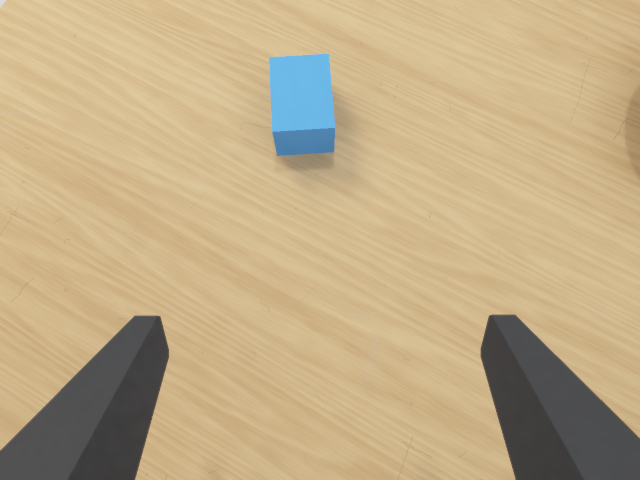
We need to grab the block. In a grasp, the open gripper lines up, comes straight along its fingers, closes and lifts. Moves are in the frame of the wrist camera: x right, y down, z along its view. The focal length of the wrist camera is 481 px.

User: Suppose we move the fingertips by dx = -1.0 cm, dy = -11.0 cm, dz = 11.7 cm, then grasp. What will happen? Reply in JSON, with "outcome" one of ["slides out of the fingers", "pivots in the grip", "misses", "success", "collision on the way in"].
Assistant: {"outcome": "success"}

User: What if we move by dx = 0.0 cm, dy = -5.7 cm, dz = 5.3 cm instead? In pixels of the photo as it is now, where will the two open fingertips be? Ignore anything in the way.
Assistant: (211, 151) and (435, 150)

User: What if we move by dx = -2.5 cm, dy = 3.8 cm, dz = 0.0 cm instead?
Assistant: (68, 478) and (387, 479)

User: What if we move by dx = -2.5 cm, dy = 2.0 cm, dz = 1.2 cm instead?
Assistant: (92, 396) and (383, 396)

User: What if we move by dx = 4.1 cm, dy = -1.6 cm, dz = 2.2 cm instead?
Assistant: (322, 266) and (594, 265)

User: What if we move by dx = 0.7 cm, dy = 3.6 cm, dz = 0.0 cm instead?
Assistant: (191, 470) and (510, 470)

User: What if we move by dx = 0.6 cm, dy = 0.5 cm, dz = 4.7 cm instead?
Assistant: (224, 321) and (456, 321)

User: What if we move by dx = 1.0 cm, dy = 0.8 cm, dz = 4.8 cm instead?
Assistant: (236, 329) and (467, 329)
